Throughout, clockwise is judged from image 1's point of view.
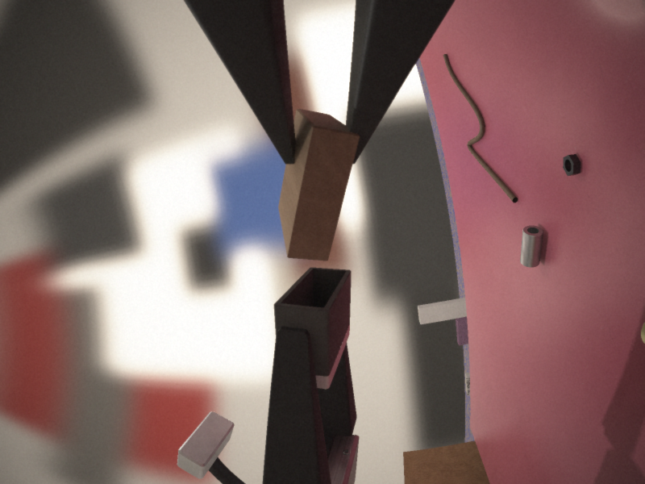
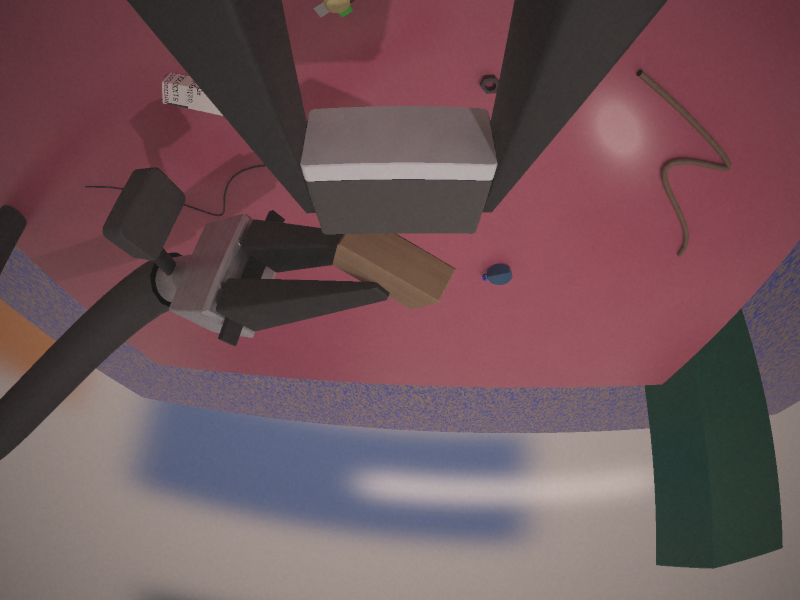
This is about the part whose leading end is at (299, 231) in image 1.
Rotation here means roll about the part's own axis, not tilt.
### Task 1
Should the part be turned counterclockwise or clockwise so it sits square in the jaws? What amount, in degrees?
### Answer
10.7 deg clockwise
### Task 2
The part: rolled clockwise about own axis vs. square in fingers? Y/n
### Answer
no
